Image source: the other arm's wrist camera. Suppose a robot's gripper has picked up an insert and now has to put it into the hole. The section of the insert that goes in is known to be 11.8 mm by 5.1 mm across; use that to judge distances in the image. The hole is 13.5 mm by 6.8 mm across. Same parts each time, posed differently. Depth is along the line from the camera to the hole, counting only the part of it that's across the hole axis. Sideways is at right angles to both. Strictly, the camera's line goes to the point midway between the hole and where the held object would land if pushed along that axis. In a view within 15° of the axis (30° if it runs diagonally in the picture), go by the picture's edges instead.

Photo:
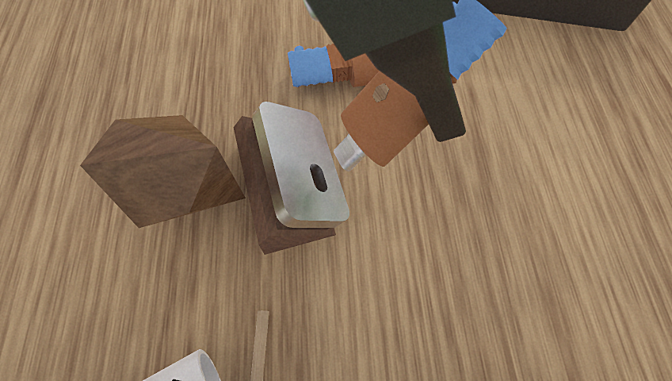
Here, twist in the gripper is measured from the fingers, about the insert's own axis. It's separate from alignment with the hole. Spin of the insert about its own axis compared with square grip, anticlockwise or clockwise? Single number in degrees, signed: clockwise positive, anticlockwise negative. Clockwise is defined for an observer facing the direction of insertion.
-1

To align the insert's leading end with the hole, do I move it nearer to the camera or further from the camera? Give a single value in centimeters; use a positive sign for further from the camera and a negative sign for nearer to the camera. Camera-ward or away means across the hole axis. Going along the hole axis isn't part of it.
0.1

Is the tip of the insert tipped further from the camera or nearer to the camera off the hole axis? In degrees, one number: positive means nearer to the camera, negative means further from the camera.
15

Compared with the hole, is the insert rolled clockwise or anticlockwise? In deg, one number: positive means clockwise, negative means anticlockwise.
5

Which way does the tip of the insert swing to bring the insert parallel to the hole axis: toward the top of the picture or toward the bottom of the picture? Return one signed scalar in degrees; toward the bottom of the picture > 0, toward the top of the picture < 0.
-5

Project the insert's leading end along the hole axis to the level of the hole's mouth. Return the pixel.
x=318, y=181

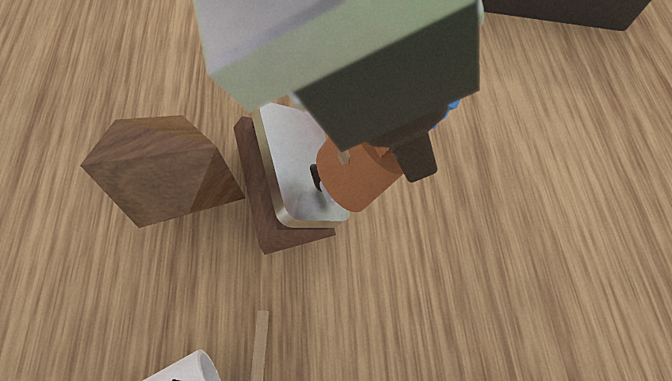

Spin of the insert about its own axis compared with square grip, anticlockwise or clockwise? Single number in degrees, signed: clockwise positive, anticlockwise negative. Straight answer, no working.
-10

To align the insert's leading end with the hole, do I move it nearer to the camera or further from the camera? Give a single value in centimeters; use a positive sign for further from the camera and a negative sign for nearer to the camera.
0.5

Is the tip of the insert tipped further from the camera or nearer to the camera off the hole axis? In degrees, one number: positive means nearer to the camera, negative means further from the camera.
-10

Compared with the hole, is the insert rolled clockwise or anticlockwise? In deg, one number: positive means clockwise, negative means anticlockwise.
-10

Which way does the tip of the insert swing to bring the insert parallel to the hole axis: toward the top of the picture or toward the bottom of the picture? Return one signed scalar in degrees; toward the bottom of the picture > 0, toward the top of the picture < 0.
-6

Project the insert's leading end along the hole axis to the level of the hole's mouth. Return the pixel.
x=324, y=196

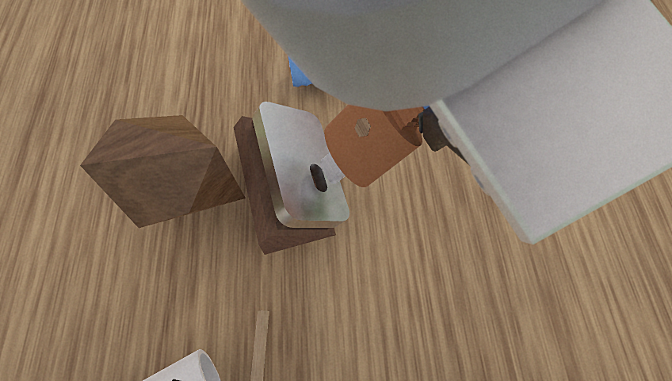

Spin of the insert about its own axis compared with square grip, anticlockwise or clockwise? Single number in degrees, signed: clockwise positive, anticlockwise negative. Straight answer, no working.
7

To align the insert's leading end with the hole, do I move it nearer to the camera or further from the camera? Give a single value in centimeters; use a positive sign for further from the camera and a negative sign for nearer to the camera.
-0.1

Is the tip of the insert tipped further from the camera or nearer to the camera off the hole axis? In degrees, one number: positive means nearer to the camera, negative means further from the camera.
2

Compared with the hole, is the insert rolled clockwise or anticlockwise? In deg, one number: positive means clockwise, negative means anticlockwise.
-12

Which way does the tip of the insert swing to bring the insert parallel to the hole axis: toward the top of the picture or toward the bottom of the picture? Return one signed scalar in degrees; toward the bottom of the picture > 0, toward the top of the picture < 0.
0

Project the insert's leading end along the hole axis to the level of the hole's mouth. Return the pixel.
x=321, y=177

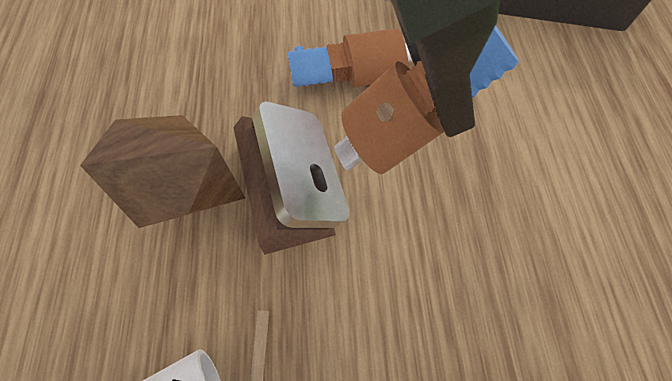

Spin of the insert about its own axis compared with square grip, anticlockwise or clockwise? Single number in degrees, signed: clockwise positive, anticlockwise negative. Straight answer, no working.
-17

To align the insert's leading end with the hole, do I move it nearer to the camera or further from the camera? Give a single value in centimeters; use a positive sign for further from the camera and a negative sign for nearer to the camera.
-0.3

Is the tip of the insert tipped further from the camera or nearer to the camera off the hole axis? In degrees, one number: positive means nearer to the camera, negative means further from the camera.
3

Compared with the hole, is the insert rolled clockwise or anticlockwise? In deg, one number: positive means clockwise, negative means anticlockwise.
-14

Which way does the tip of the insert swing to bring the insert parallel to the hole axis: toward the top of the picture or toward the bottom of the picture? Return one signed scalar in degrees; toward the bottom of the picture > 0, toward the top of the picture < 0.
2

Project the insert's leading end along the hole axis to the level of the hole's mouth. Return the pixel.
x=322, y=175

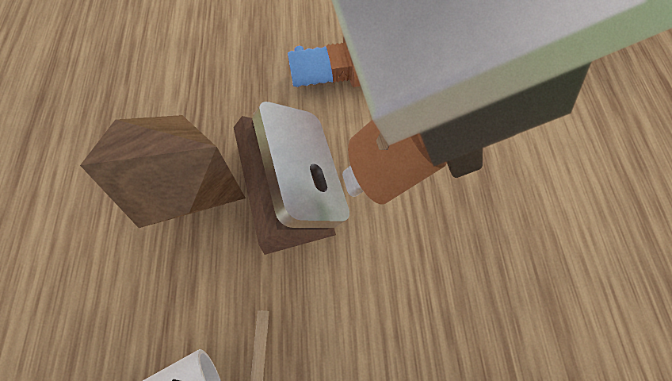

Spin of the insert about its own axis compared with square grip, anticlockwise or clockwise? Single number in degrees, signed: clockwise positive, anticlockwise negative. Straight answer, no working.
-1

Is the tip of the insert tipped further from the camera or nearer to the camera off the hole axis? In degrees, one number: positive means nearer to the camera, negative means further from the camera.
-3

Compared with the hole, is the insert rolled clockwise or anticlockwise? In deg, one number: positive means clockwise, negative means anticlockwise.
-1

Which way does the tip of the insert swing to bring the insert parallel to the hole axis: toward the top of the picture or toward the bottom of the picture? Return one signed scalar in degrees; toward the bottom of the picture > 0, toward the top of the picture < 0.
1

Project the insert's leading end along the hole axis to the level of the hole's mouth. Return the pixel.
x=332, y=197

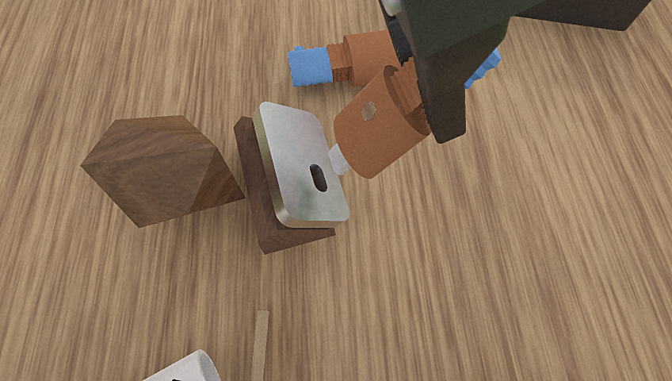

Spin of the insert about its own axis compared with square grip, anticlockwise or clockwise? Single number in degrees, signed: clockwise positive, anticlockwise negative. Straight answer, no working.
0

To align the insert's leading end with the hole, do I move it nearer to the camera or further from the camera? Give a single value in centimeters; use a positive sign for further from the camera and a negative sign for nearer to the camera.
0.0

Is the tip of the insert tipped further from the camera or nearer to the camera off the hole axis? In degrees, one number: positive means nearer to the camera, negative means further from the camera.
0

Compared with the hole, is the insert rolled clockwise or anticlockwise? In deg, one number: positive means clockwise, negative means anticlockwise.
0

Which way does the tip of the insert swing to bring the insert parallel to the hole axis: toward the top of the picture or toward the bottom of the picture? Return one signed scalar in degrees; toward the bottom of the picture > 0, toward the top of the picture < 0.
0

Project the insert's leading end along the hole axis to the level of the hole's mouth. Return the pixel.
x=318, y=177
